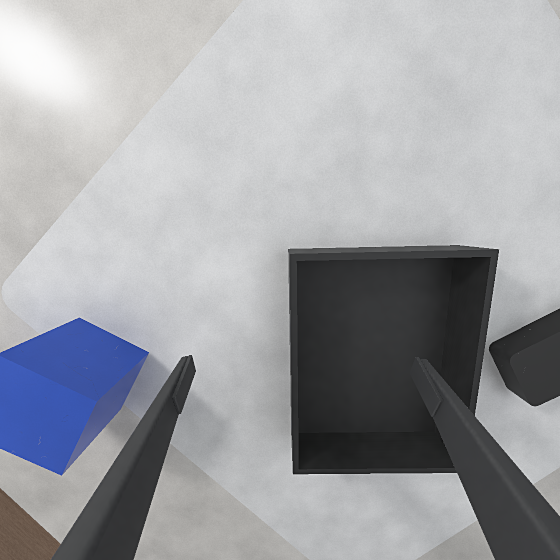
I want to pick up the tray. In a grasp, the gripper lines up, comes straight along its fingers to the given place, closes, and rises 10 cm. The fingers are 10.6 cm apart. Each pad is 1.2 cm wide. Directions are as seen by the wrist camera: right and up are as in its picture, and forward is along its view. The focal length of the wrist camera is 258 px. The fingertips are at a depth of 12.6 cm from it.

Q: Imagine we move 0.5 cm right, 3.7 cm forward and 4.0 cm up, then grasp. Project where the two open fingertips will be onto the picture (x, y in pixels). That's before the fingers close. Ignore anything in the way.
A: (221, 280) and (389, 281)

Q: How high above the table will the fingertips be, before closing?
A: 1.7 cm

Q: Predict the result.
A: It's held firmly, and lifts cleanly.

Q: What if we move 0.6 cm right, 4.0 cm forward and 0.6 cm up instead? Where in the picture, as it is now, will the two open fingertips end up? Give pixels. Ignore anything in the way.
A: (223, 334) and (388, 335)

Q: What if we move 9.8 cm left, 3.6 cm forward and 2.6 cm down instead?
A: (57, 385) and (226, 386)

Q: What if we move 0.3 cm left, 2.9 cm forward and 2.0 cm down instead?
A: (205, 380) and (382, 381)

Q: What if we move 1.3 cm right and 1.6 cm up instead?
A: (221, 330) and (439, 332)
